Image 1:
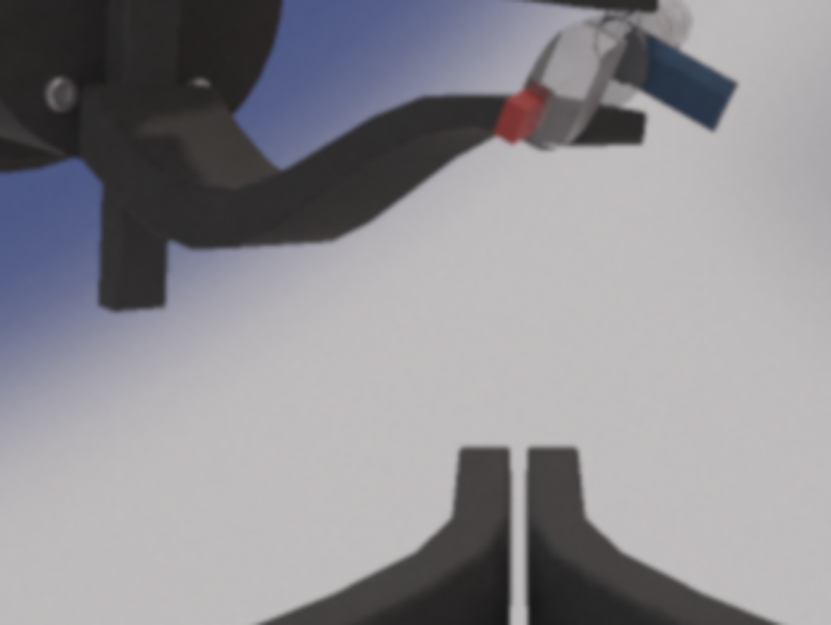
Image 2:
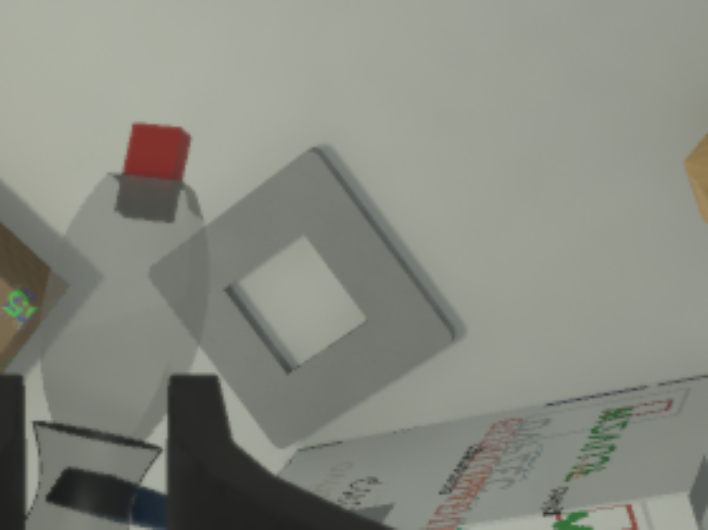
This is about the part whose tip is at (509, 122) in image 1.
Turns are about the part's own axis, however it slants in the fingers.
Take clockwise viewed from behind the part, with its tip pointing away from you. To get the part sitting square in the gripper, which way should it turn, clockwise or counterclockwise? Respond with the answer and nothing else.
Clockwise
